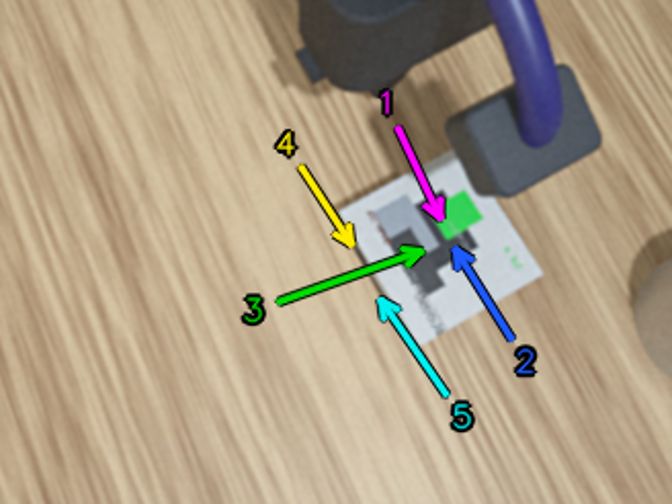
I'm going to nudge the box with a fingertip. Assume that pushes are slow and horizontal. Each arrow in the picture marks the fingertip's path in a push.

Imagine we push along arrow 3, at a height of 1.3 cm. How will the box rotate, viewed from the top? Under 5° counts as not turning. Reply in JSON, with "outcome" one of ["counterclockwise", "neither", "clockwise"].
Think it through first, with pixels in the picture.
The push goes from (279, 301) to (420, 251).
In the picture, it goes mostly right.
The center of mass is at (435, 247).
The push's line passes through the center of mass.
Pushing right, through the center of mass, slides it with almost no turn.
Answer: {"outcome": "neither"}
